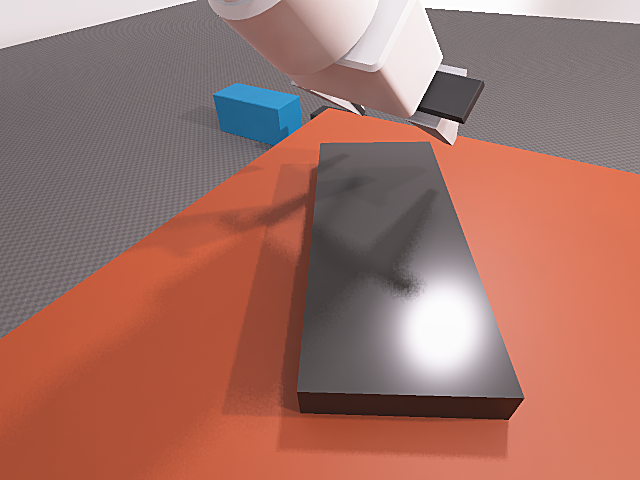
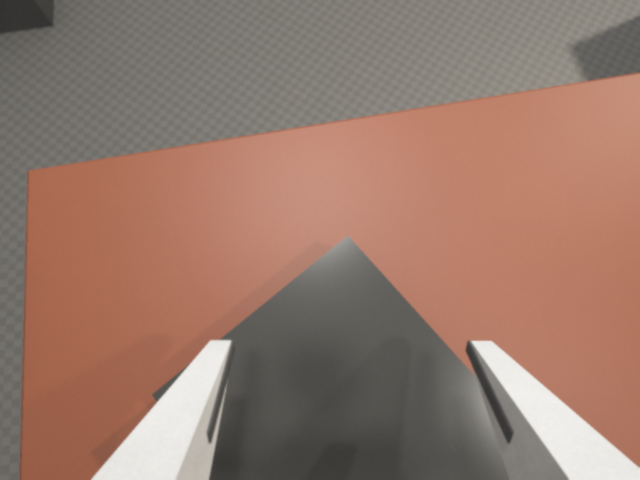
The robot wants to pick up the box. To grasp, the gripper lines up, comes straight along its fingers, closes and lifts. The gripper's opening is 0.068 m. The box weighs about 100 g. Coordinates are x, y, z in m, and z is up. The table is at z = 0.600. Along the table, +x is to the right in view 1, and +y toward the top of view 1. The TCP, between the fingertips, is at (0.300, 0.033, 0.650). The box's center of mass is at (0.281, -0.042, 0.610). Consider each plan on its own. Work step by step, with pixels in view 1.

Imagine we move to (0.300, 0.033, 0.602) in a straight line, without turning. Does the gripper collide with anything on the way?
Path of the gripper's tip: (402, 126) to (395, 181)
Height above the table: 0.050 m to 0.002 m
After 0.028 m, a finger hits the box at (361, 148).
Answer: Yes.

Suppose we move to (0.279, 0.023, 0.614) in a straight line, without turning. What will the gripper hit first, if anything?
Path of the gripper's tip: (402, 126) to (371, 177)
Height above the table: 0.050 m to 0.014 m
After 0.034 m, a finger hits the box at (341, 154).
Answer: The box
